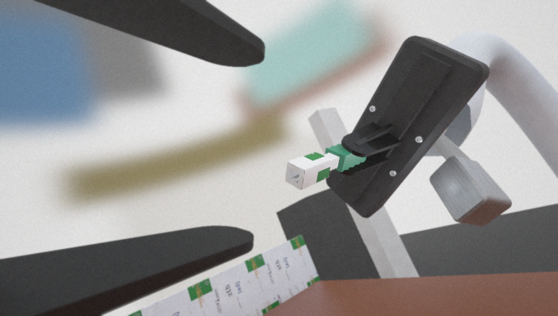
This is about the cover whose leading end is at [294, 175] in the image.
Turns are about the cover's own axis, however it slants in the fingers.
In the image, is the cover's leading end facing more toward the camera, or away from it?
toward
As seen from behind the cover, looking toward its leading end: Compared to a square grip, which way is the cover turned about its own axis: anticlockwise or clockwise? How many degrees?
17.4° clockwise
